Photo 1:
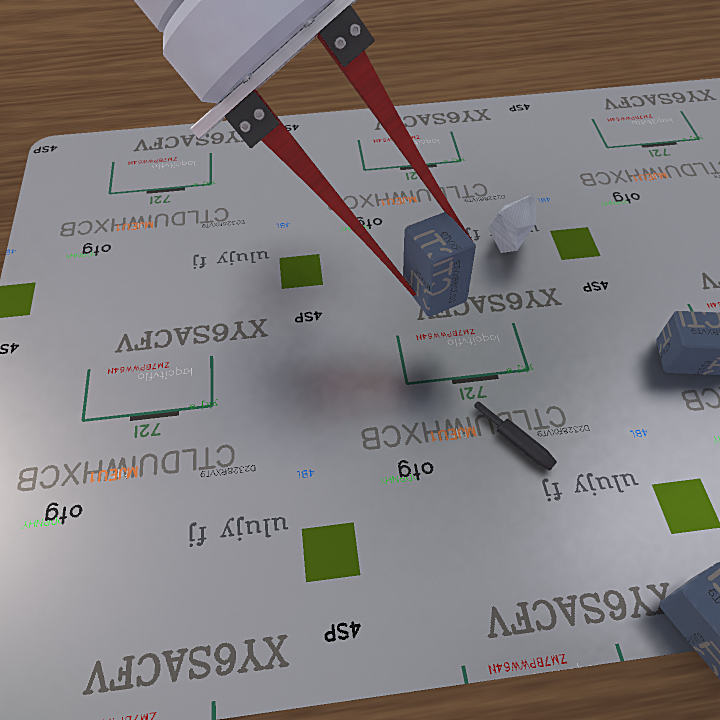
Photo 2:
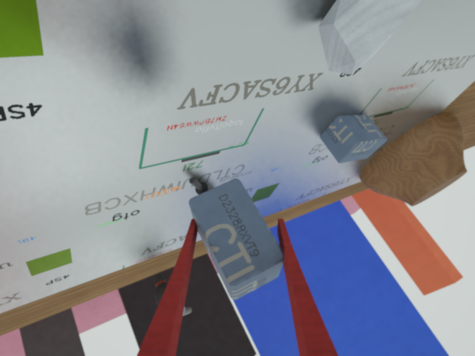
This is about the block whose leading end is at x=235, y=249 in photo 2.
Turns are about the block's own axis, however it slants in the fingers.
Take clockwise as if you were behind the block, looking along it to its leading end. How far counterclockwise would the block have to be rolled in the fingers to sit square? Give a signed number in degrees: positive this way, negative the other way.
-28
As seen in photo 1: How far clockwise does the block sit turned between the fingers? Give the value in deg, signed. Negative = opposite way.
28
